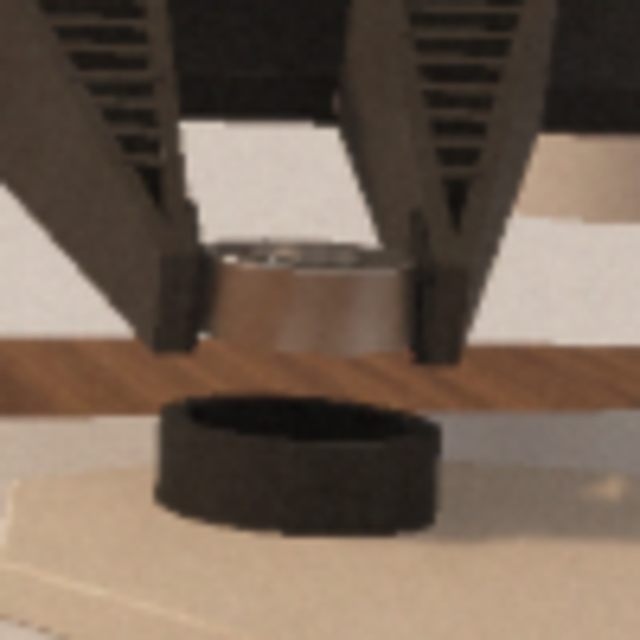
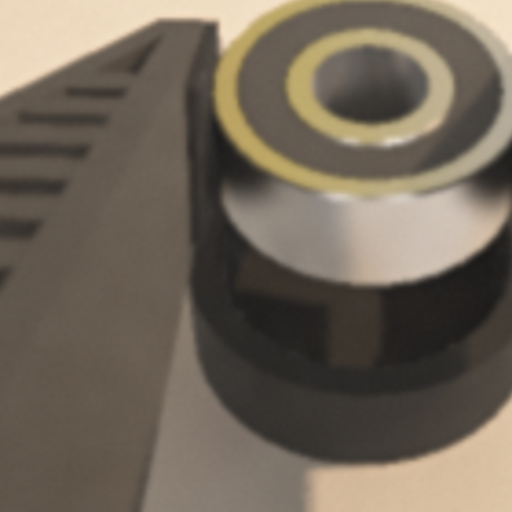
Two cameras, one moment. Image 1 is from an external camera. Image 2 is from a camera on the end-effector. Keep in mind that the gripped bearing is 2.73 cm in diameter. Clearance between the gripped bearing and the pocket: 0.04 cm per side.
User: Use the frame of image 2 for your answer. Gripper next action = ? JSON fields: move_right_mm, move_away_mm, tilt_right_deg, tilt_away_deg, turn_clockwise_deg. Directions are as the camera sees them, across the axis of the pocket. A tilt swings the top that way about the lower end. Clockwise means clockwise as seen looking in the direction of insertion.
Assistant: {"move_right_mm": 0.0, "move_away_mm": 0.0, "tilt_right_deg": 0, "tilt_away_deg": 0, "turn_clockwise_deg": 0}
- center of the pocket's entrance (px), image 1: (298, 419)
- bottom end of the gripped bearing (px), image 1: (303, 335)
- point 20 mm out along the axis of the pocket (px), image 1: (307, 265)
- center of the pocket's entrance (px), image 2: (366, 246)
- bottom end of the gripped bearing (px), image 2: (368, 168)
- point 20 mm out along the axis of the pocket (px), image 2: (370, 96)
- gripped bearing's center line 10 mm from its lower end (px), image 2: (370, 88)
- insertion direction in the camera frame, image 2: [-0.05, 0.69, 0.72]
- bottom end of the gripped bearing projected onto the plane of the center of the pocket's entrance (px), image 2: (366, 246)
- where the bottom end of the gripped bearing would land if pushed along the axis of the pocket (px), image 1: (298, 419)
